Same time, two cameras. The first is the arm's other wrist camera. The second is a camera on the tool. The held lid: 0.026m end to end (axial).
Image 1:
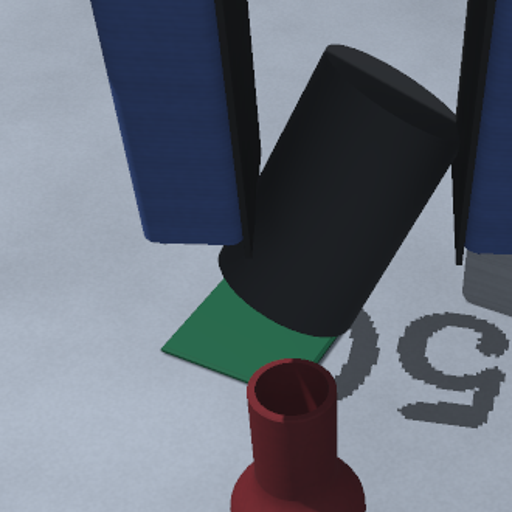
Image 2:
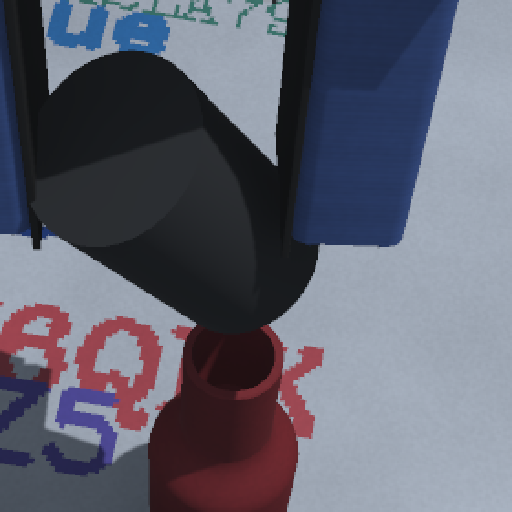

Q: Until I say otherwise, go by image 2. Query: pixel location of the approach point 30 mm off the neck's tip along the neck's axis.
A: [251, 185]

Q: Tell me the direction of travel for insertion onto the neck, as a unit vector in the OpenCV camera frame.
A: [-0.08, 0.41, 0.91]

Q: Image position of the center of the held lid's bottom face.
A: [242, 253]

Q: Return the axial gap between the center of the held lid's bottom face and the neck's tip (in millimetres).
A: 17.5 mm

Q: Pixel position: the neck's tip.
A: [233, 354]

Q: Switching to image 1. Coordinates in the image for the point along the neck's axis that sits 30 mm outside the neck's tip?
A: [280, 192]

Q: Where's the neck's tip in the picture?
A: [291, 388]

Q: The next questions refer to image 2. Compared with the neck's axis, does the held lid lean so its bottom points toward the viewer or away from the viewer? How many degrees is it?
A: away, 17.1°

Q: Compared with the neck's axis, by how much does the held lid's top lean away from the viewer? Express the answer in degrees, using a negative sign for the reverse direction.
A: -17.1

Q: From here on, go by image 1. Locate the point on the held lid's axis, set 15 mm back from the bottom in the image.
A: [347, 181]

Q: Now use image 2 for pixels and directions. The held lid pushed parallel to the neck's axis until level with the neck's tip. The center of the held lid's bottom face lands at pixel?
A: [233, 343]

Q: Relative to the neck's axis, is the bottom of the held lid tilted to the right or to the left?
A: right

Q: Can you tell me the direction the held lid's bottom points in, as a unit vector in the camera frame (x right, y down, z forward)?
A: [0.39, 0.16, 0.91]

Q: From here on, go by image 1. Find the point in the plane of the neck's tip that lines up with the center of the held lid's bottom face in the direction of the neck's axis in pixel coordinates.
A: [291, 396]

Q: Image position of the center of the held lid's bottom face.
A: [285, 291]

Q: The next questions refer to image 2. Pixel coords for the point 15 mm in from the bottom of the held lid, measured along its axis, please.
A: [172, 197]

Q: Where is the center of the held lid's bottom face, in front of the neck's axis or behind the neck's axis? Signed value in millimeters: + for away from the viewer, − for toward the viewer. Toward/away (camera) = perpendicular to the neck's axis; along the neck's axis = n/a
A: 1.4
